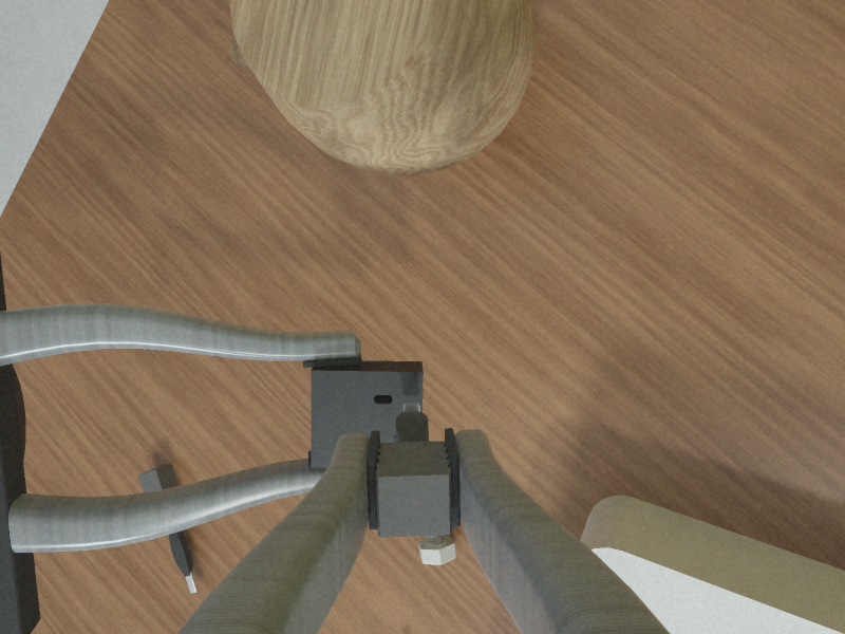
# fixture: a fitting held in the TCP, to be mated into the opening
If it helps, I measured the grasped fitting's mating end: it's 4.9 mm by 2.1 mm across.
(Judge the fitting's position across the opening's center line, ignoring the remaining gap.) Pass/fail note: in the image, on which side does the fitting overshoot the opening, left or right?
Right

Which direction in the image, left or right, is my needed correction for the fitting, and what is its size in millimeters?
Left, 8.2 mm

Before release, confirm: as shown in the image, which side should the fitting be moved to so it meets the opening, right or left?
Left

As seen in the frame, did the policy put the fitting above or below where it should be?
Below

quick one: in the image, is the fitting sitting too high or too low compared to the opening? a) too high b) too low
b

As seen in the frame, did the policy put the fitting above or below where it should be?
Below
